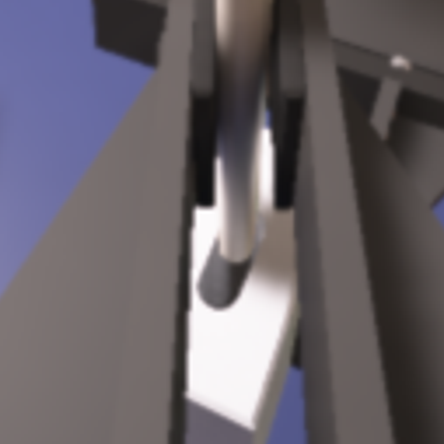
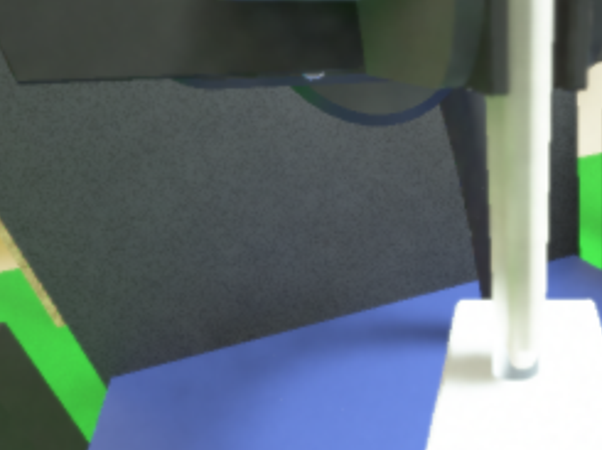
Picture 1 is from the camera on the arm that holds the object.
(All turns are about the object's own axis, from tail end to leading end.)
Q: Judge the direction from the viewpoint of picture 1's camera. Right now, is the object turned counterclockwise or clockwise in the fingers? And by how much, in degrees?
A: clockwise, 9 deg
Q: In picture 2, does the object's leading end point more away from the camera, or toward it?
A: away
